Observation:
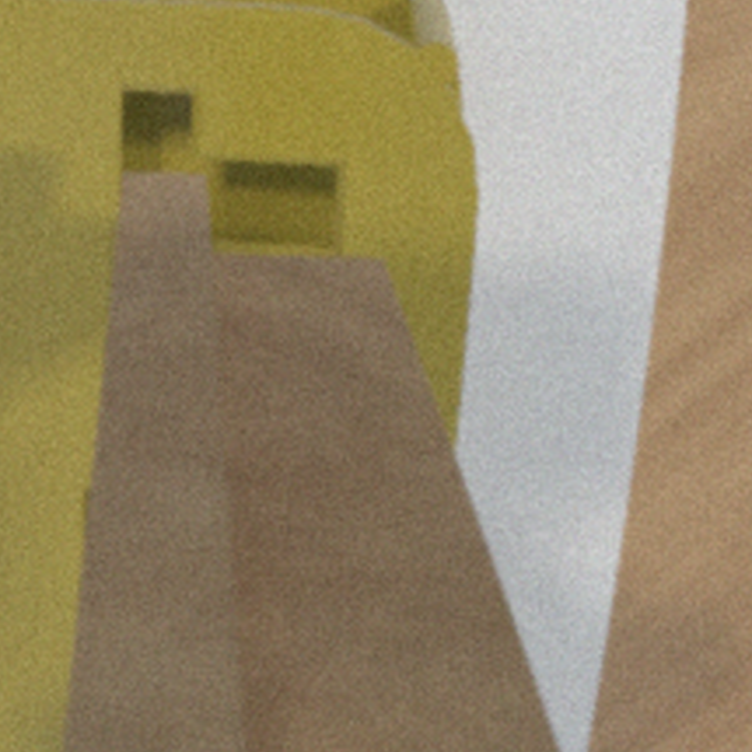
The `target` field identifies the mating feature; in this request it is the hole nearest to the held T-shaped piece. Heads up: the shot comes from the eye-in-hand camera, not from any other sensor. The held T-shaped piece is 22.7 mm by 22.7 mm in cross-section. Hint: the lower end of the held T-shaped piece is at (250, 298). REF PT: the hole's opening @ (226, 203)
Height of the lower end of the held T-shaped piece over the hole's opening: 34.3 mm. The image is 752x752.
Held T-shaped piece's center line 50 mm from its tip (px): (282, 559)
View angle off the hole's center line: 18°
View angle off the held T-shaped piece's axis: 19°
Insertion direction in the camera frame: [0.15, -0.28, 0.95]
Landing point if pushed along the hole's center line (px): (272, 187)
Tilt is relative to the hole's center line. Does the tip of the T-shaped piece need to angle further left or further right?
Further right
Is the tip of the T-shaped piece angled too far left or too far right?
Too far left
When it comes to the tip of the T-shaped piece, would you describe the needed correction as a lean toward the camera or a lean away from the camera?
Toward
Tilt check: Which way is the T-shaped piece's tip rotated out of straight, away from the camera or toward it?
The tip is rotated 3° away from the camera.
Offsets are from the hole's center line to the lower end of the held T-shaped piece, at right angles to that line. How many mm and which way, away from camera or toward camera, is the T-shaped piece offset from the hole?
3 mm toward the camera.
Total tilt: 6°
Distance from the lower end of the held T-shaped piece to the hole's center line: 5 mm
